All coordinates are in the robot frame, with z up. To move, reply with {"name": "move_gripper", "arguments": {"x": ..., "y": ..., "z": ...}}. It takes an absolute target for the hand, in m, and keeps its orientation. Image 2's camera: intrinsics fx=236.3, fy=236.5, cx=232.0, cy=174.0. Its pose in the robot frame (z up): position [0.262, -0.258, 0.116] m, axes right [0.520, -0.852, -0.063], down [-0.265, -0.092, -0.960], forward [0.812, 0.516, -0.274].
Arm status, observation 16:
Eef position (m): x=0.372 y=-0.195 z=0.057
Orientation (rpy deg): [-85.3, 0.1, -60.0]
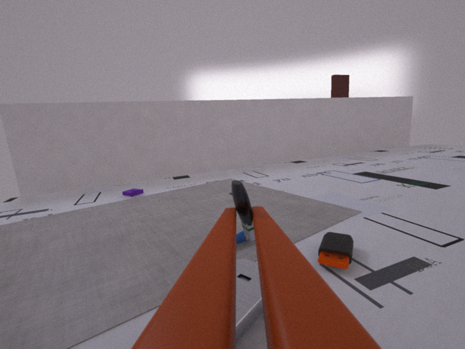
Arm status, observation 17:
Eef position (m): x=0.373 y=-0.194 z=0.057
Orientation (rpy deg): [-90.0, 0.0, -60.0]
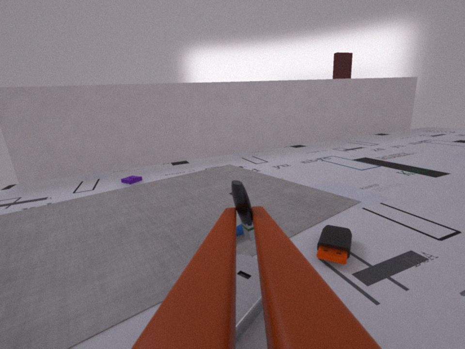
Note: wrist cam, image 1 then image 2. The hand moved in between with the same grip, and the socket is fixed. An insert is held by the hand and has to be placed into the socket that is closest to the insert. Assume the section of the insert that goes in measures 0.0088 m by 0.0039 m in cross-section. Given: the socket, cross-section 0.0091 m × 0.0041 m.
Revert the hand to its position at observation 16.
{"name": "move_gripper", "arguments": {"x": 0.372, "y": -0.195, "z": 0.057}}
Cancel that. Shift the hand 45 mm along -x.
{"name": "move_gripper", "arguments": {"x": 0.328, "y": -0.194, "z": 0.057}}
